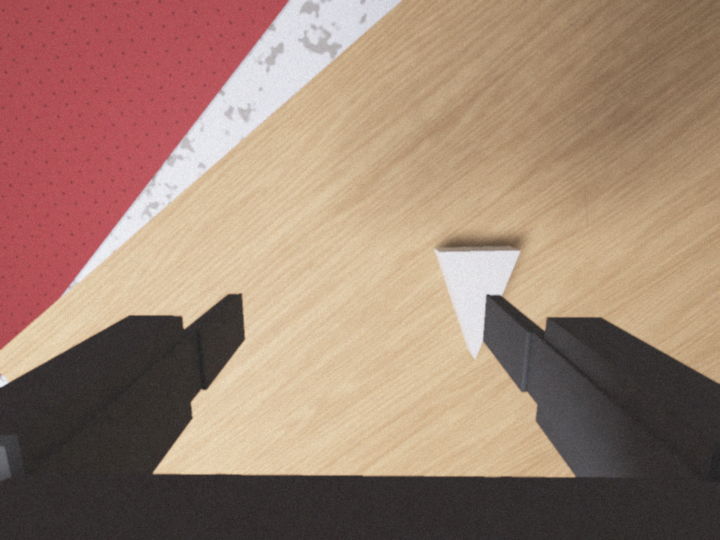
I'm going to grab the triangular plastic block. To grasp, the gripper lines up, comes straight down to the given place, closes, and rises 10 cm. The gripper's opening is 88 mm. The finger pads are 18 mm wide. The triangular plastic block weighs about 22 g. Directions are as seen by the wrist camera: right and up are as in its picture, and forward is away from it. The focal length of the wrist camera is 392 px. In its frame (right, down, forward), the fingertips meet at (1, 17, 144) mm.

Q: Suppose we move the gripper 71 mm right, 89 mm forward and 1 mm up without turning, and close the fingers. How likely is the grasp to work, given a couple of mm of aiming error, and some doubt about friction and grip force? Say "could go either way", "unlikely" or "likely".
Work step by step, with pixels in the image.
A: Open fingertips: (408, 296) and (557, 297)
Their height above the table: 10 mm
Way in: clear.
The fingers overlap it by 6 mm from their tips.
Width at the pads: 30 mm
Once gripped, the pads press on it about 20° from head-on.
Weight: about 22 g
Center of mass: (474, 285), 6 mm horizontally from the middle of where it's gripped
The pads can hold that.
Answer: likely

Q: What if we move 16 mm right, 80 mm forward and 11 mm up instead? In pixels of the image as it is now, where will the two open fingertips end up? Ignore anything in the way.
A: (313, 281) and (468, 281)

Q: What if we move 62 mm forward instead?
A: (278, 302) and (445, 303)

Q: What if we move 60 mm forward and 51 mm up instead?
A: (278, 206) and (447, 206)

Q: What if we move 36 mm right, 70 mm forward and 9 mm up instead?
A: (347, 285) and (508, 286)

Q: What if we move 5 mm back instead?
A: (240, 318) and (488, 319)

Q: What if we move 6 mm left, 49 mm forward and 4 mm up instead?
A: (260, 296) and (439, 297)

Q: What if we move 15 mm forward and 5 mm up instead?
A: (255, 300) and (472, 301)
